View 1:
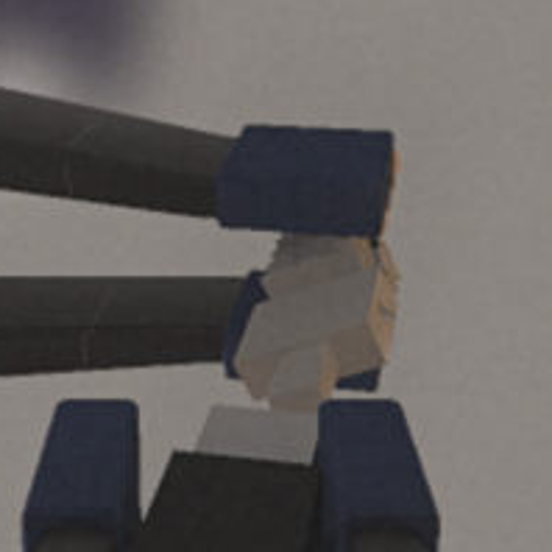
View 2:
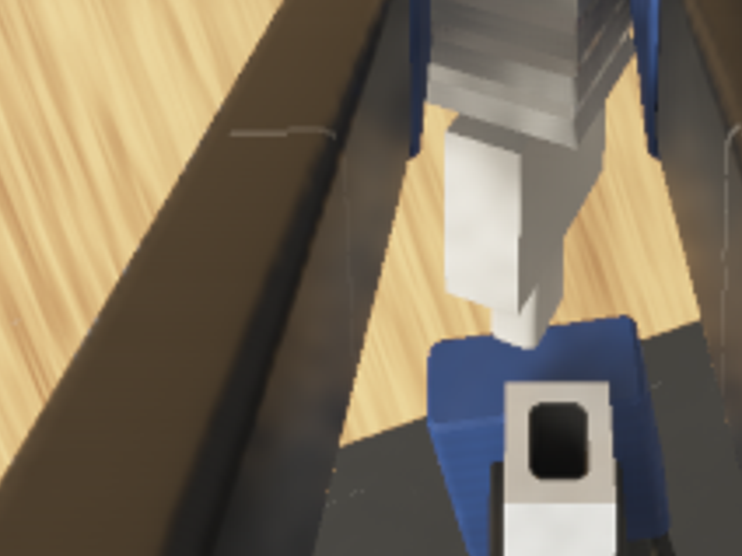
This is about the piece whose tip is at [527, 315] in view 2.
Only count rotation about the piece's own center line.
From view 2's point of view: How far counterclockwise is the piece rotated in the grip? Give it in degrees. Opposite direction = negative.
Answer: -24
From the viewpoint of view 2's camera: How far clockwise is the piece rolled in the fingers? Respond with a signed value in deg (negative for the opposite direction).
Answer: 24
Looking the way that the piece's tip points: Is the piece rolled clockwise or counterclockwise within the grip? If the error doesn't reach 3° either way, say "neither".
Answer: clockwise
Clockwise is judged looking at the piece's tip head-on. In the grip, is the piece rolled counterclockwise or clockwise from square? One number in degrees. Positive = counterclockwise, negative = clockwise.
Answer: 24
